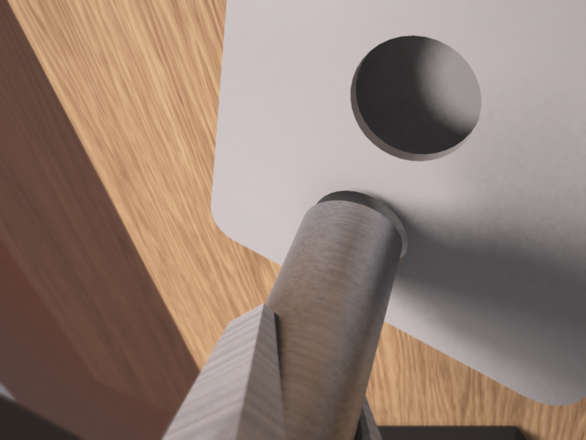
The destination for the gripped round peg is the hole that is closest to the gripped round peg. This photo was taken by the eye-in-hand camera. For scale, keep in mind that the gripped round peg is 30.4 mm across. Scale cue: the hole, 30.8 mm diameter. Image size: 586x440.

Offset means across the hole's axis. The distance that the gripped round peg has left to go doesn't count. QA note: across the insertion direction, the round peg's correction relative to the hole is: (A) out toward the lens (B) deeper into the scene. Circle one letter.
B

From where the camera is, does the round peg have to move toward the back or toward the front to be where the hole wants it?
back

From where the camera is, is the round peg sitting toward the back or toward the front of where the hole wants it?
front

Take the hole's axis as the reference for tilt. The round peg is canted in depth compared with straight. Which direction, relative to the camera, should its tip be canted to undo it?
Away from the camera

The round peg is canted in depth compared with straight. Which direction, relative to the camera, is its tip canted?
Toward the camera

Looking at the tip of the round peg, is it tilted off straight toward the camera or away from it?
Toward

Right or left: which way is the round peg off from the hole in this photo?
It's off to the left.

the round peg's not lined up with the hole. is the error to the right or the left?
to the left

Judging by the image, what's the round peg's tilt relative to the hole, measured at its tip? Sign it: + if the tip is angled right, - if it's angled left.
-10°

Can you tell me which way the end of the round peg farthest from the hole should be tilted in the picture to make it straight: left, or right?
Left
